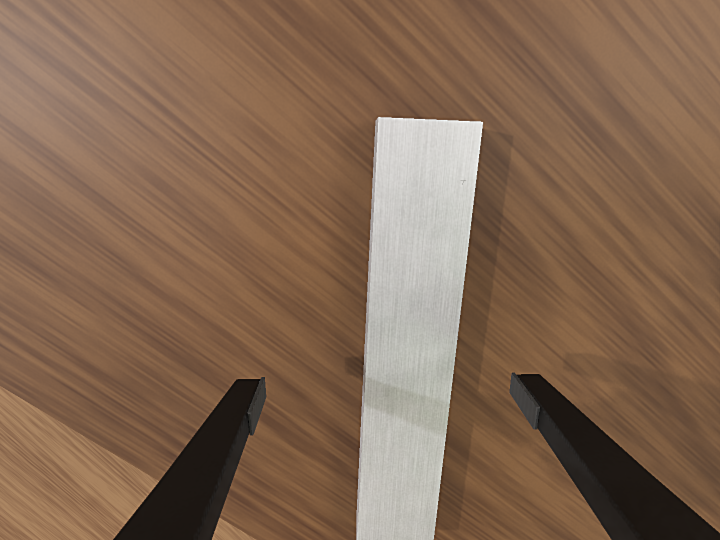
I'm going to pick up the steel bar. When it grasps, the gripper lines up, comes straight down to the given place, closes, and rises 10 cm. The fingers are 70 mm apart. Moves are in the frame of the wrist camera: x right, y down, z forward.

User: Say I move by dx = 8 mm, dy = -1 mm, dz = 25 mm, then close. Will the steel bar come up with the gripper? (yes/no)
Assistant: yes
